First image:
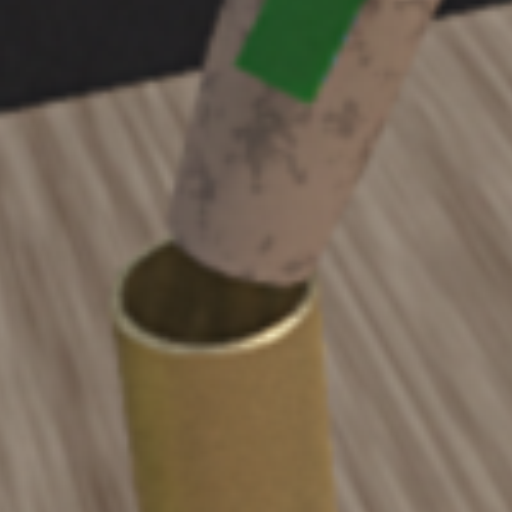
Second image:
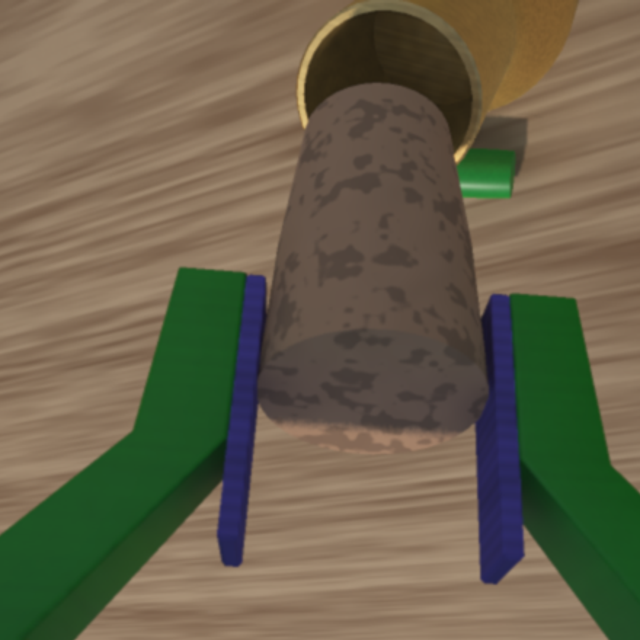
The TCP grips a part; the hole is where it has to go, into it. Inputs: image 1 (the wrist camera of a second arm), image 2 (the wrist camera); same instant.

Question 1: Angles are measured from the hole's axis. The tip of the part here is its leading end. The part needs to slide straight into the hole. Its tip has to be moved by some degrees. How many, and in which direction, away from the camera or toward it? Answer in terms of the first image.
10 degrees, away from the camera.

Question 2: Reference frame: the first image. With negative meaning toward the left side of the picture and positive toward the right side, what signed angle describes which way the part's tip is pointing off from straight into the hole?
-24°

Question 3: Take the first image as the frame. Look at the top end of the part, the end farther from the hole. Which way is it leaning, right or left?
Right

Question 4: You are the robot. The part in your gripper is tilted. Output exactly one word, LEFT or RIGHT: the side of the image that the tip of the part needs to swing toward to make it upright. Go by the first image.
RIGHT

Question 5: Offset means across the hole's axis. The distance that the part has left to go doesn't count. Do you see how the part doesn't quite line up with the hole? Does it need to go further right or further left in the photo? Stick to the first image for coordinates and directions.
It needs to go further left.

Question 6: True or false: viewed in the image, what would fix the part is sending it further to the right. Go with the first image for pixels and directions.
False

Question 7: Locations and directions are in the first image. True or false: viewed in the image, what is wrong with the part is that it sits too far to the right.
True
